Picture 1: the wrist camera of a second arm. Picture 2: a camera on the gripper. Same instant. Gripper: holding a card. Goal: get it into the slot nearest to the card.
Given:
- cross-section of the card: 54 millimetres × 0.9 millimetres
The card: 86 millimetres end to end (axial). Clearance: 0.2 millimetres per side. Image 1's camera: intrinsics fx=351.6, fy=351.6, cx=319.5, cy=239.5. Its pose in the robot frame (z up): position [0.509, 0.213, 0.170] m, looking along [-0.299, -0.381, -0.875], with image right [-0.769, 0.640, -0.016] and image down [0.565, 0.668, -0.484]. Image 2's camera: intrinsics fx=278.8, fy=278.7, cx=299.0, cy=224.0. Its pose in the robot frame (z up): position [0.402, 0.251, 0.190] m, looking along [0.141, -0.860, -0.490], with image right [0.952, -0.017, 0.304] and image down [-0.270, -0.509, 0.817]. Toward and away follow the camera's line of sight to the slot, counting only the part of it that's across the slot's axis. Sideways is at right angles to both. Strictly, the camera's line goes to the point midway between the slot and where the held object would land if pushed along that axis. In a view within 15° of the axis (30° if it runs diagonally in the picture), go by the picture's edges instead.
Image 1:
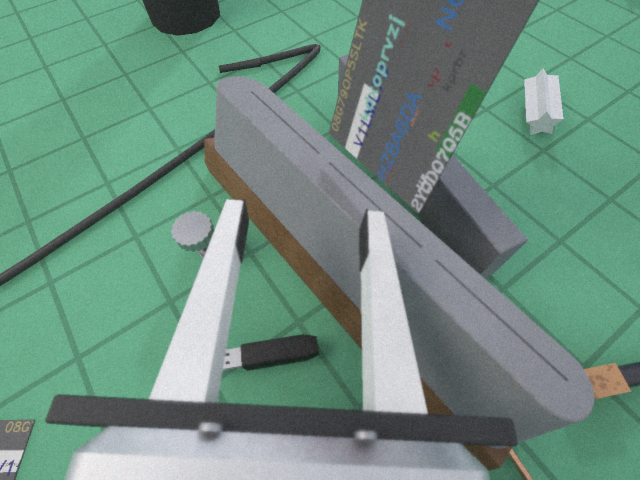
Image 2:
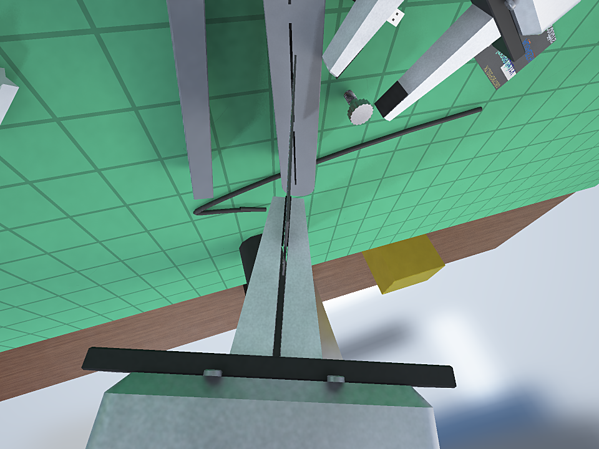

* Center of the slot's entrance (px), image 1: [372, 201]
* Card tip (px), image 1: [369, 170]
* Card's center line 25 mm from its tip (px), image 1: [392, 110]
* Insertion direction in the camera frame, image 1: [-0.25, 0.65, 0.72]
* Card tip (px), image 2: [292, 105]
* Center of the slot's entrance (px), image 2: [292, 80]
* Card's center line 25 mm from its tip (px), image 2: [290, 139]
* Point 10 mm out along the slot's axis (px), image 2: [291, 91]
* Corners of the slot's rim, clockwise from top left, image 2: [288, 25], [291, 25], [294, 120], [292, 120]
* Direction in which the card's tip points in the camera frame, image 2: [0.02, -0.88, 0.47]
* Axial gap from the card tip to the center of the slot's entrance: 12 mm
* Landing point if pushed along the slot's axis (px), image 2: [293, 91]
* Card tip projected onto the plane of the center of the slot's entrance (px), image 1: [360, 192]
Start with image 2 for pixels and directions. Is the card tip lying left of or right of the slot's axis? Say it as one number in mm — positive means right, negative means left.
1
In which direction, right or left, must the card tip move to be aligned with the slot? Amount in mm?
1 mm left
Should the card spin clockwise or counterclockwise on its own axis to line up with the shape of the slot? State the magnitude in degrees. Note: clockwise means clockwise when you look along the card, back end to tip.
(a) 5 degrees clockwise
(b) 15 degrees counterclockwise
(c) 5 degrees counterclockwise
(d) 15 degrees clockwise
c
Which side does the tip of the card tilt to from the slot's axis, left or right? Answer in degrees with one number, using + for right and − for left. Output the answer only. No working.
-1
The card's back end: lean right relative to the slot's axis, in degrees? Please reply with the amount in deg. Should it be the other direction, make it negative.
1
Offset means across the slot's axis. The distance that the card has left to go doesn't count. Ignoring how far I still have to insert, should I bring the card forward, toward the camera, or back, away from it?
I should bring it forward.
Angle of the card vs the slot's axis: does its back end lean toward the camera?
No
